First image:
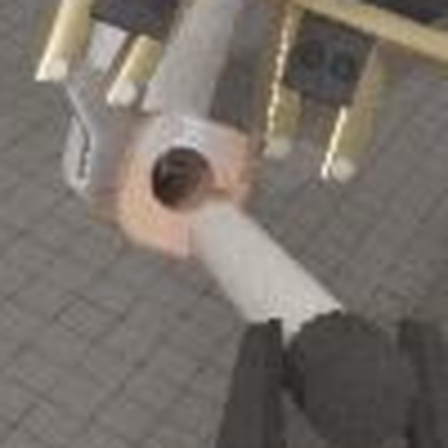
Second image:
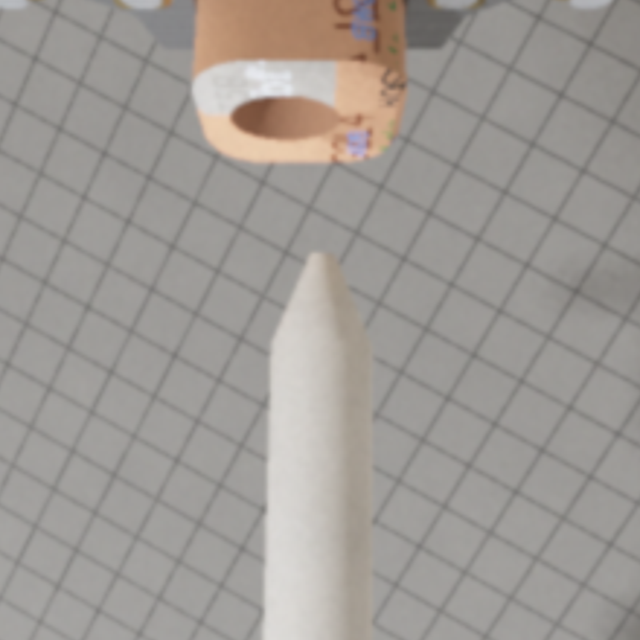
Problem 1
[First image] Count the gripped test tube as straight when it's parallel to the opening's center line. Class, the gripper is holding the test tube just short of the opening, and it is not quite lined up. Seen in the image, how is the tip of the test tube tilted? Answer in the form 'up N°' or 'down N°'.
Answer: up 6°

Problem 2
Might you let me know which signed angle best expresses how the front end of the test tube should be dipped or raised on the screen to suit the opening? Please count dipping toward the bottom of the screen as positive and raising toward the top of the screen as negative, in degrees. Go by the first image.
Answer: +6°

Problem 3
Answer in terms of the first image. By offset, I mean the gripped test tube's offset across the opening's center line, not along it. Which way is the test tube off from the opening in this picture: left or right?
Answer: right

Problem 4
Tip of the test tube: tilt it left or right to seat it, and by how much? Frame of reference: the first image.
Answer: Left by 3°

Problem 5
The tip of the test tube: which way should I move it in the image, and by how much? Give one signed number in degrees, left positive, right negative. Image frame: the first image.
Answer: 3°

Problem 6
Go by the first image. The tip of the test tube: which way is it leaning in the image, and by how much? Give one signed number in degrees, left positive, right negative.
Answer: -3°

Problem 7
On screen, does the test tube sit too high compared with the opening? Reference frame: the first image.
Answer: No
